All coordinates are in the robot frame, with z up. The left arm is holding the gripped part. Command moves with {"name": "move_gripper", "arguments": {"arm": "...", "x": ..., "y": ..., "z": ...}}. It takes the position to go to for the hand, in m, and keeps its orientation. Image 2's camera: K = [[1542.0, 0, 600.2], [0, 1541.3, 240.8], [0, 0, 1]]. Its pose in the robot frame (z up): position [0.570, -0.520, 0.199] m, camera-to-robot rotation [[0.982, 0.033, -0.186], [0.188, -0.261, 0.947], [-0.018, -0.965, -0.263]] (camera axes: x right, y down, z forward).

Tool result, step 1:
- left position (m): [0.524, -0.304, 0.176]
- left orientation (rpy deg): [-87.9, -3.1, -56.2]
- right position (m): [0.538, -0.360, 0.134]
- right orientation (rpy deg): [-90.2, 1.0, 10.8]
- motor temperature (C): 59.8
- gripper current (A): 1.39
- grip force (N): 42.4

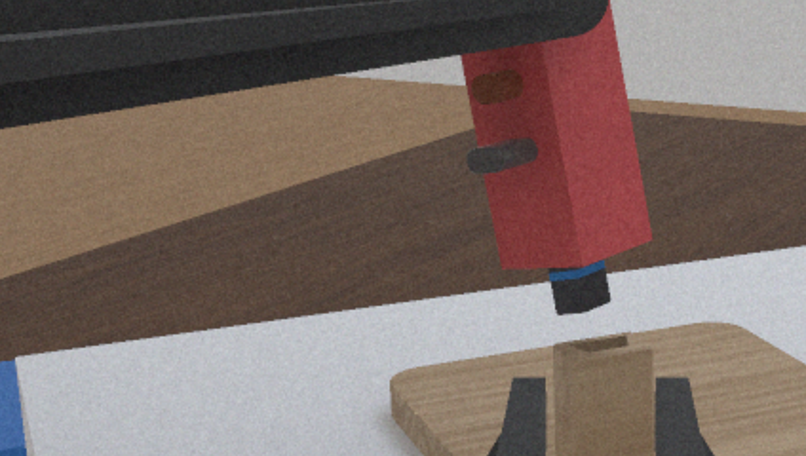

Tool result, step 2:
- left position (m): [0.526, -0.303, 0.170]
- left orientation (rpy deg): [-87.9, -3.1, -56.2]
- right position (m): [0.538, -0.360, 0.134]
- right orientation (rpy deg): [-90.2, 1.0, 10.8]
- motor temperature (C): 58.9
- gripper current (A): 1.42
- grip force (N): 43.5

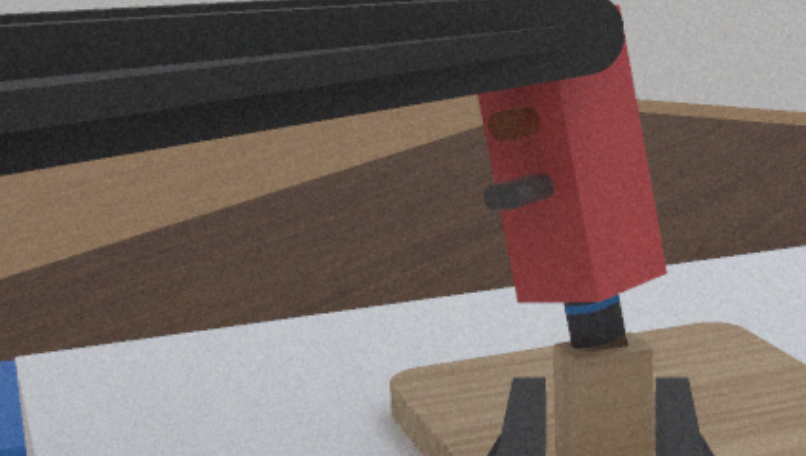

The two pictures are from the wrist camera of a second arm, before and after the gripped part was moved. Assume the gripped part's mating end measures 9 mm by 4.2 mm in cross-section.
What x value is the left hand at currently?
0.526
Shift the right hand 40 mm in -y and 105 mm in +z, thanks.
{"name": "move_gripper", "arguments": {"arm": "right", "x": 0.538, "y": -0.400, "z": 0.239}}
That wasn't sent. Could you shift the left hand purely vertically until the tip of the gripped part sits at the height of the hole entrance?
{"name": "move_gripper", "arguments": {"arm": "left", "x": 0.526, "y": -0.303, "z": 0.169}}
